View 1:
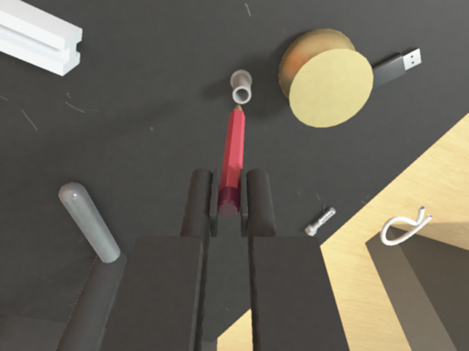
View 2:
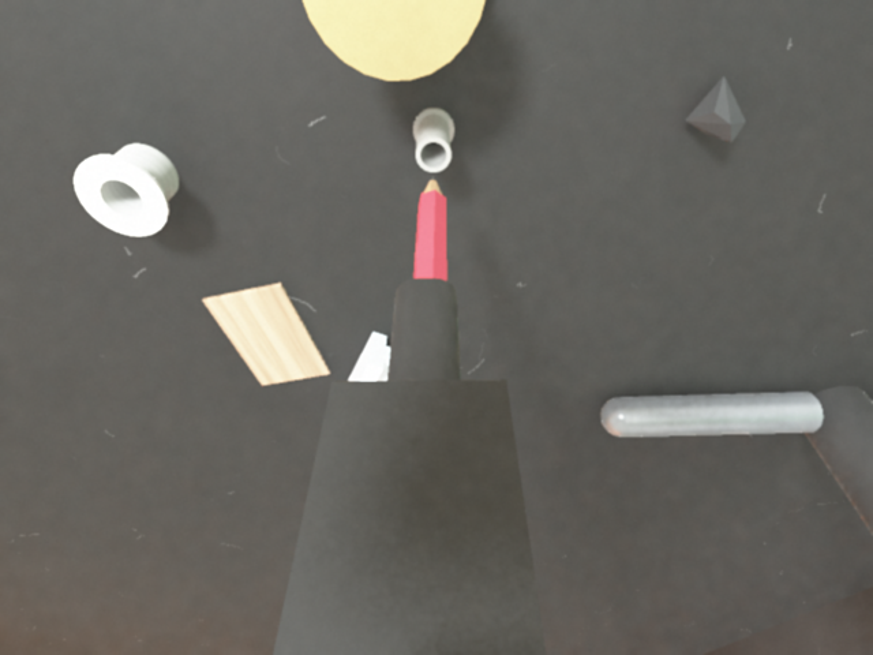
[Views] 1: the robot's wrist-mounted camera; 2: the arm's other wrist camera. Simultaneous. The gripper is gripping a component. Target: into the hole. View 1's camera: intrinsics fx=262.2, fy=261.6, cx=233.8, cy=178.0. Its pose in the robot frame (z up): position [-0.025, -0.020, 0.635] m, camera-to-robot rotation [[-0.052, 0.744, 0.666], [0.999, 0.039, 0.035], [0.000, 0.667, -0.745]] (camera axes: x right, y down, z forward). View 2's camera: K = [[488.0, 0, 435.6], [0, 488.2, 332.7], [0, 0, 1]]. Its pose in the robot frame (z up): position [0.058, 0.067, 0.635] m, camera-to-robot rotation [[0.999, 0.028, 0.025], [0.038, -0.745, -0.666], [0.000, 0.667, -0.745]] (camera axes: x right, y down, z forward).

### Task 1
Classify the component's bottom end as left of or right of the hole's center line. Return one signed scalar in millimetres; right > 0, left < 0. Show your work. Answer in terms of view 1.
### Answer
Leading end at [238, 104], hole at [241, 95]
Gap along the axis ≈ 15.0 mm
Pushed straight in, it lands at [238, 95]
Its miss has a component of 3.6 px left
Scale that way ≈ 1.32 px/mm
Offset = 3.6 / 1.32 = 2.7 mm
Answer: -2.7
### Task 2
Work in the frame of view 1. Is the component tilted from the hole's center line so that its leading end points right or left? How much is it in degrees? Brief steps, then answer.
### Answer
Leading end at [238, 104]
50 mm back along its center line: [234, 142]
If it were straight, that would be at [239, 143]
The difference has a component of 4.8 px left
At about 1.75 px/mm, that's 4.8 / 1.75 = 2.7 mm
Its rear end leans asin(2.7 / 50) = 3° that way, so its leading end points right
Answer: Right, 3 deg
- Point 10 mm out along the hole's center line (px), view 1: [242, 101]
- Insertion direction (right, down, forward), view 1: [0.00, -0.67, 0.75]
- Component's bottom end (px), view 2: [433, 178]
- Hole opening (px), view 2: [433, 155]
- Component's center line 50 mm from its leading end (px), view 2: [430, 257]
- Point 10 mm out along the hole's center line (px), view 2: [433, 165]
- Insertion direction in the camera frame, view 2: [0.00, -0.67, 0.75]
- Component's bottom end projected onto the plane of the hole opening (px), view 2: [433, 161]
